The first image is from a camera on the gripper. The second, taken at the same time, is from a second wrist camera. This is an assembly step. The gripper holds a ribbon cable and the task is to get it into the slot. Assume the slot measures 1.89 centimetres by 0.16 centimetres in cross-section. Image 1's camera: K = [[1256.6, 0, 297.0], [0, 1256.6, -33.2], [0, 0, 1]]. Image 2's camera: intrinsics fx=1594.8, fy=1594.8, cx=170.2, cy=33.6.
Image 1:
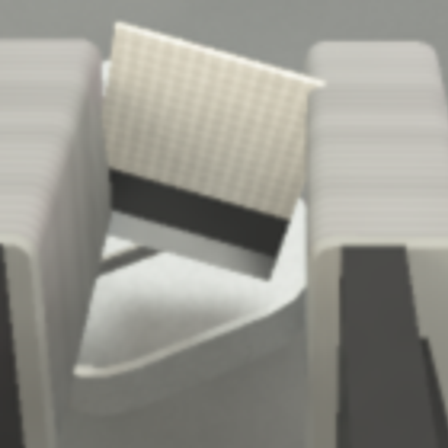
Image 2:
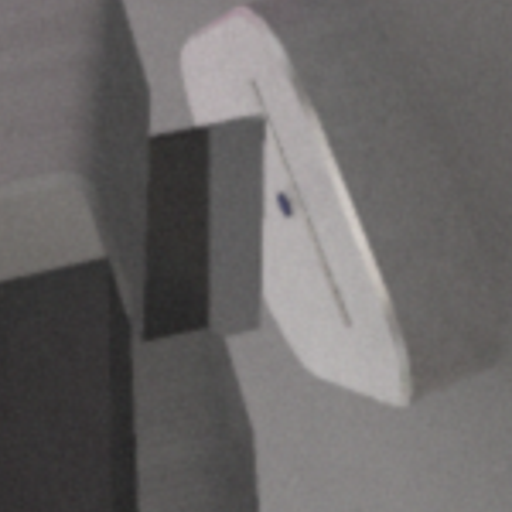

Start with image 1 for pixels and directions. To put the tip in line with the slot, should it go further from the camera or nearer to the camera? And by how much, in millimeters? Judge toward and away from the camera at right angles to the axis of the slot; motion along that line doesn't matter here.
4.2 mm further

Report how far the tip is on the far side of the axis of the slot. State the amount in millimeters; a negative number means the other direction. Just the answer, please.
-4.2

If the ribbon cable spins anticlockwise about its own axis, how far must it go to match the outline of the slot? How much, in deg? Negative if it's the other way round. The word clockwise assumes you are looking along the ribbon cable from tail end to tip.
36

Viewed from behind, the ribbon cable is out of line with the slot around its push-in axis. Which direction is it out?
Clockwise

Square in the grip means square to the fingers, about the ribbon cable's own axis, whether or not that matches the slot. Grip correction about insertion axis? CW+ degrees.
-11°

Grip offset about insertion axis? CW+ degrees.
+11°

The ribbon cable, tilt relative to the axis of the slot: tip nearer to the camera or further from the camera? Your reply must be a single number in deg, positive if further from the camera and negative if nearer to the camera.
3

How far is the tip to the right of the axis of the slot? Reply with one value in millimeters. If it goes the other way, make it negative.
1.3
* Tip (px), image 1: (177, 252)
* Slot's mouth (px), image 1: (163, 242)
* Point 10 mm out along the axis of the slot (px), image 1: (156, 179)
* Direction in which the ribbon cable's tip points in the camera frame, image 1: [-0.20, 0.71, 0.67]
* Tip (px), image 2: (261, 224)
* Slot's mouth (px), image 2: (299, 203)
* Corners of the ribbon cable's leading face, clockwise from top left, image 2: (261, 112), (265, 118), (261, 328), (256, 321)
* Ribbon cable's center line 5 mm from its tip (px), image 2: (194, 239)
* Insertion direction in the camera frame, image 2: [0.91, -0.35, 0.20]
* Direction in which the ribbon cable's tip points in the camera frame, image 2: [0.94, -0.17, 0.29]
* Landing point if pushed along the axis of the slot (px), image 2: (314, 202)
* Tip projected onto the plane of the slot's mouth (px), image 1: (180, 277)

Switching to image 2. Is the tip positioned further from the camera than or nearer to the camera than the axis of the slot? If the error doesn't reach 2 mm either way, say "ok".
Nearer

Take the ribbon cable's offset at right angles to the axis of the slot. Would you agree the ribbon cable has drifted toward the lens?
Yes
